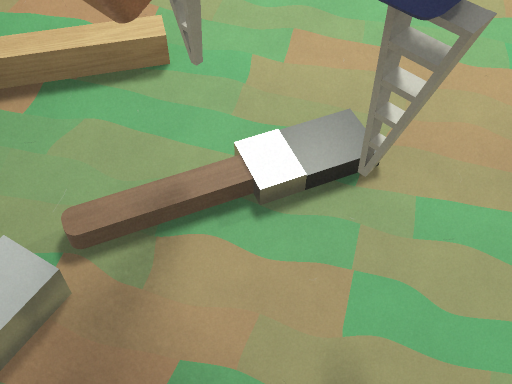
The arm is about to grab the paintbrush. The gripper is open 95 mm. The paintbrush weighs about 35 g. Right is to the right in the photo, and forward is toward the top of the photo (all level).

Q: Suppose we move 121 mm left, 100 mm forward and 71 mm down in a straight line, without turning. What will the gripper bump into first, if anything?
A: The mallet
